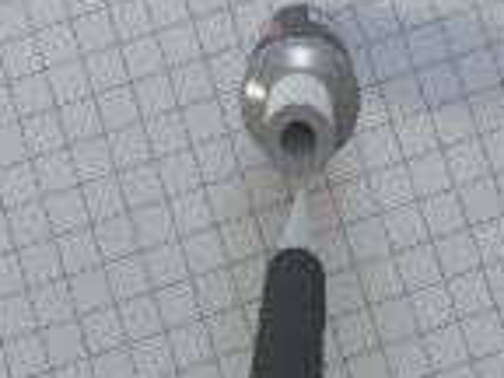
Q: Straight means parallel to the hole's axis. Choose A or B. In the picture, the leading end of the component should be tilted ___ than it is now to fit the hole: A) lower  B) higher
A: A

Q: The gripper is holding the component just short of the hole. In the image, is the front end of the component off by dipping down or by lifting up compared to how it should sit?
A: up

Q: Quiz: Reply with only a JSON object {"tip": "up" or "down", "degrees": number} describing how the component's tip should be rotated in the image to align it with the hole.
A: {"tip": "down", "degrees": 2}

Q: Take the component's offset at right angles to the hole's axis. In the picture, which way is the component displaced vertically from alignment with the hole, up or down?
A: Up

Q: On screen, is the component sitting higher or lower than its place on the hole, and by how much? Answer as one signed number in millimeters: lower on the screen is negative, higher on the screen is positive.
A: +1.6 mm

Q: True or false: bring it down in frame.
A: True
